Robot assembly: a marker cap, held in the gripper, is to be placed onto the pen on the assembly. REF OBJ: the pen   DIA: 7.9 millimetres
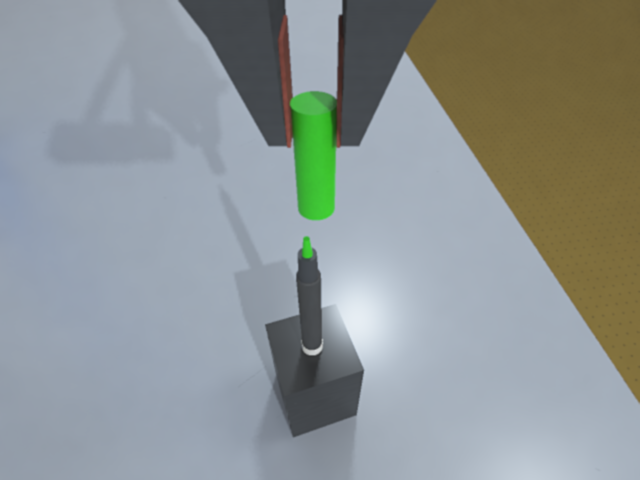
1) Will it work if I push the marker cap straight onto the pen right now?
Not yet. Shift the marker cap 3.8 mm left and 3.8 mm toward the camera. Then push it straight on.
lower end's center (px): (316, 208)
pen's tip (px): (306, 238)
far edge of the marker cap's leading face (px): (315, 195)
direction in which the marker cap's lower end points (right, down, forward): [0.02, 0.67, 0.74]
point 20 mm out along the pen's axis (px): (304, 194)
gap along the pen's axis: 10.6 mm
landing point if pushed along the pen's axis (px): (316, 230)
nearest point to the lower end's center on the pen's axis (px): (305, 216)
